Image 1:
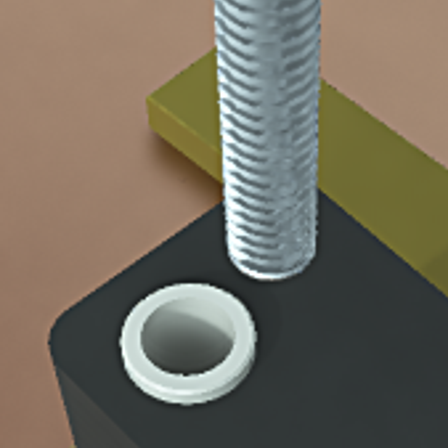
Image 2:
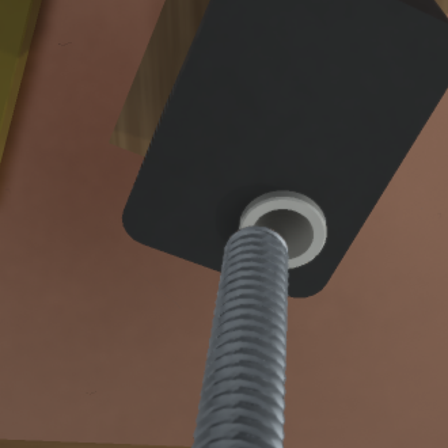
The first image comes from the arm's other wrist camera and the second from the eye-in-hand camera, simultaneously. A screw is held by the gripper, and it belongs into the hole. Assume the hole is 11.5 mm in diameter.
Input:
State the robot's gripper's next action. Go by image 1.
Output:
Move the screw 0.010 m left and 0.001 m away from the camera. Then guide it straight in.
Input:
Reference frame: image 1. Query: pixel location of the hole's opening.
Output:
(188,336)
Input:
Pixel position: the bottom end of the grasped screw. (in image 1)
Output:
(271,247)
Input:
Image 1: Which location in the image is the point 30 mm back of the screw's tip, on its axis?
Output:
(268,45)
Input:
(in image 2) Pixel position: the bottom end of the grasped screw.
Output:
(256,250)
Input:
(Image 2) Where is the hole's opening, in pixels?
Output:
(282,235)
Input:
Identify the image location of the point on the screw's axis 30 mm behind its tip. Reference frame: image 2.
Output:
(241,412)
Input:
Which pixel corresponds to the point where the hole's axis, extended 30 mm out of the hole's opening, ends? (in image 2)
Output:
(281,360)
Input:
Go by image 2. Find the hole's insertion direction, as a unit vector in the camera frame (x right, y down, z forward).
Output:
[-0.02, -0.42, 0.91]
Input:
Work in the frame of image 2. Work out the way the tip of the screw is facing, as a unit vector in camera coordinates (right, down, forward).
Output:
[0.00, -0.41, 0.91]
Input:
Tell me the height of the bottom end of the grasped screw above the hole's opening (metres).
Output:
0.017 m
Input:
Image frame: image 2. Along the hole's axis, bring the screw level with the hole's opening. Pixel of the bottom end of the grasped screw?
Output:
(260,190)
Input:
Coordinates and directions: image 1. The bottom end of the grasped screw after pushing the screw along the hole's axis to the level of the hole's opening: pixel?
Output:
(274,336)
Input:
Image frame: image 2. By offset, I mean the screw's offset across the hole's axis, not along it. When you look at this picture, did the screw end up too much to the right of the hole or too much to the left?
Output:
left
